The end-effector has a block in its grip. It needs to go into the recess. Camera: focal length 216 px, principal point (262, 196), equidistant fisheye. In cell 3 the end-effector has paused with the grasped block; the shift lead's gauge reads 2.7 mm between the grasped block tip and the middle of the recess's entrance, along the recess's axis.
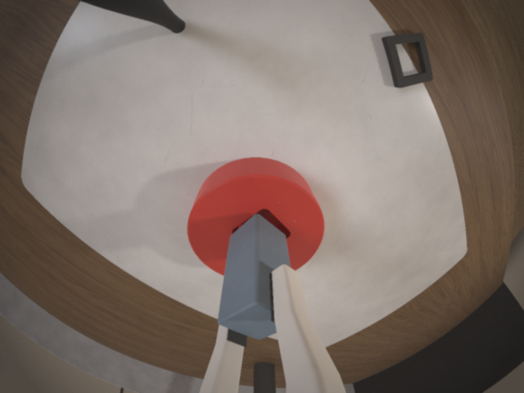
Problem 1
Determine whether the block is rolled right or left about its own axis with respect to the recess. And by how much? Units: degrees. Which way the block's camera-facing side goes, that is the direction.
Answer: left, 7 degrees

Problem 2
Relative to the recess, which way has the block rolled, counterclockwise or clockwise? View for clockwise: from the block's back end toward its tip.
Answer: counterclockwise

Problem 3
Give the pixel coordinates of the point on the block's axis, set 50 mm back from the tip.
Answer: (257, 290)

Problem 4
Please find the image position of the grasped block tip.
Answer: (257, 236)

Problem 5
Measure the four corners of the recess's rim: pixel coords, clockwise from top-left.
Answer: (229, 231), (265, 206), (293, 234), (258, 255)

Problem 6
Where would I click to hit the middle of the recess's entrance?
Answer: (261, 233)

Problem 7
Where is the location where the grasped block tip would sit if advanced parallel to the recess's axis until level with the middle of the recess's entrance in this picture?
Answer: (257, 233)

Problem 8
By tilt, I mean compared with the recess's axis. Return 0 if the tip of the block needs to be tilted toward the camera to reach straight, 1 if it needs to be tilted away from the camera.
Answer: 0

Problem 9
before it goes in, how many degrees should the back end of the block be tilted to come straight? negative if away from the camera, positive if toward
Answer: -2°

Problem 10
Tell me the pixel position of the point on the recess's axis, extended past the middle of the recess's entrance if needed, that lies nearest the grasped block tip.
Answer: (261, 235)

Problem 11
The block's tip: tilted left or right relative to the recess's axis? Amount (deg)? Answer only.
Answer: right, 2 degrees

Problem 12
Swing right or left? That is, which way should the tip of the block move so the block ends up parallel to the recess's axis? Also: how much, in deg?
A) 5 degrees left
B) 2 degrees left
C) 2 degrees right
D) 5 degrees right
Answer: B

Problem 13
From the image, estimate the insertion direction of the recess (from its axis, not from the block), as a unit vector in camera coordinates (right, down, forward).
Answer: [-0.06, -0.50, 0.86]

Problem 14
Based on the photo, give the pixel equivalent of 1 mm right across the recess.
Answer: 1.3
